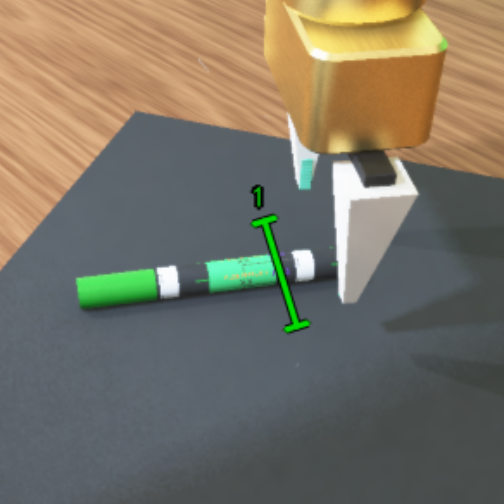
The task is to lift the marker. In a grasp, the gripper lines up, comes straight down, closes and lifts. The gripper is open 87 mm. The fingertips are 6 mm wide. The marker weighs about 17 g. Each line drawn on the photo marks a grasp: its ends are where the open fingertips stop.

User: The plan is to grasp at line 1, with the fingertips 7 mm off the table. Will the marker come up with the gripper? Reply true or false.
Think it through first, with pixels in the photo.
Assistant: Open fingertips: [264, 221] and [297, 326]
Way in: clear.
The fingers overlap it by 9 mm from their tips.
Width at the pads: 15 mm
Once gripped, the pads press on it head-on.
Weight: about 17 g
Center of mass: [210, 277], 37 mm horizontally from the middle of where it's gripped
The pads can hold that.
Answer: true
